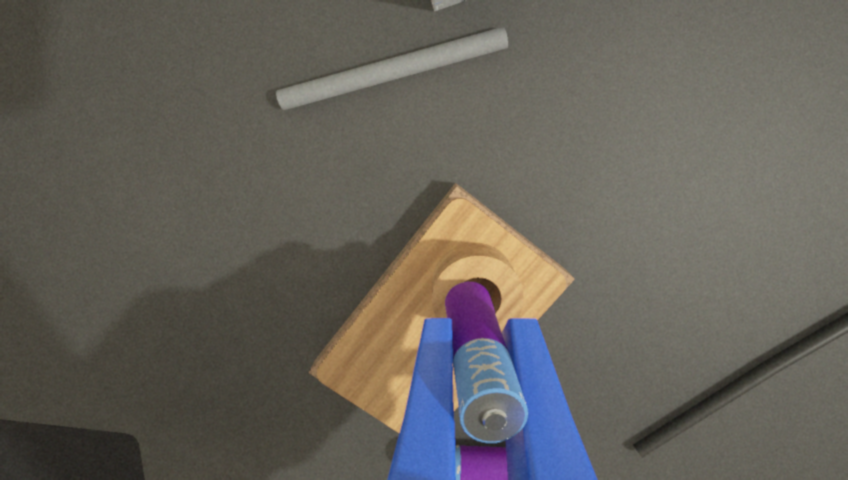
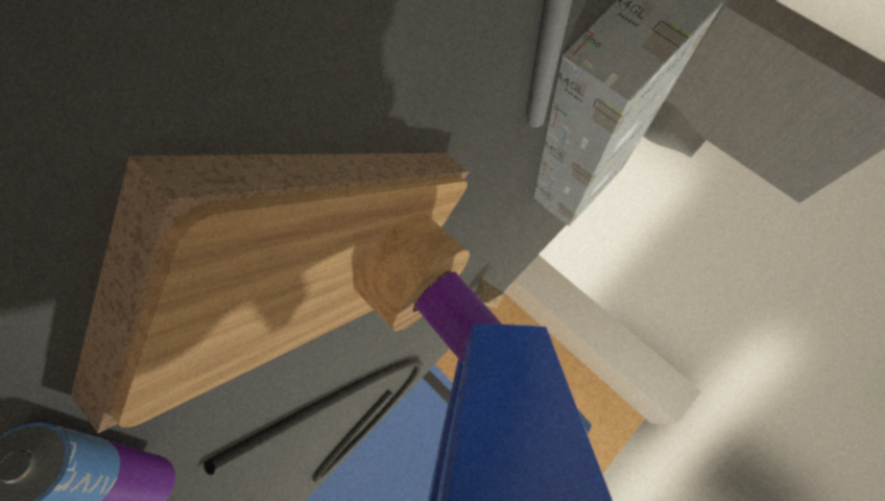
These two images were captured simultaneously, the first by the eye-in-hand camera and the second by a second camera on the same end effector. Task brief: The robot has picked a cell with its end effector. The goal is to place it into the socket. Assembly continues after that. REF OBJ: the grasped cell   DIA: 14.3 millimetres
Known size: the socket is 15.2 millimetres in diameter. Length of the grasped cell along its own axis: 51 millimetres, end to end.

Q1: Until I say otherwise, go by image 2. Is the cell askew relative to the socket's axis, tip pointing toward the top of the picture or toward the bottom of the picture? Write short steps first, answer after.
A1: Tip at (435, 288)
10 mm back along its center line: (459, 317)
If it were straight, that would be at (462, 314)
The difference has a component of 4.0 px toward the bottom of the picture
At about 3.88 px/mm, that's 4.0 / 3.88 = 1.0 mm
Its rear end leans asin(1.0 / 10) = 6° that way, so its tip points toward the top of the picture
Answer: Up

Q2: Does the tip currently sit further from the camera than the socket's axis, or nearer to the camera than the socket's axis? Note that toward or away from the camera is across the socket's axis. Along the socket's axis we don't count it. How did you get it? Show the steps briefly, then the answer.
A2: Image 2: tip at (435, 288), socket at (432, 291)
Image 1: tip at (467, 301), socket at (477, 299)
Let g be the gap along the axis, d the offset away from image 2's camera, and s the offset downward in image 2
s ≈ -0.9 mm
In image 2 it looks 0.1 mm out along the axis: 0.98 g + 0.22 d = 0.1
In image 1 it looks -3.3 mm across the axis (right is positive): 1.0 d + 0.09 s = -3.3
Solving: g = 0.8 mm, d = -3.2 mm
Answer: Nearer
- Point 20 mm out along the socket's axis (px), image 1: (485, 328)
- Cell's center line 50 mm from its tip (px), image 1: (494, 417)
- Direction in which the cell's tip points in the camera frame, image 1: [-0.04, -0.35, 0.94]
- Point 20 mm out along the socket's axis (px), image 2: (487, 342)
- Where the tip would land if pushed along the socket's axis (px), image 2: (433, 286)
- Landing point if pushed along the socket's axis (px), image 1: (467, 300)
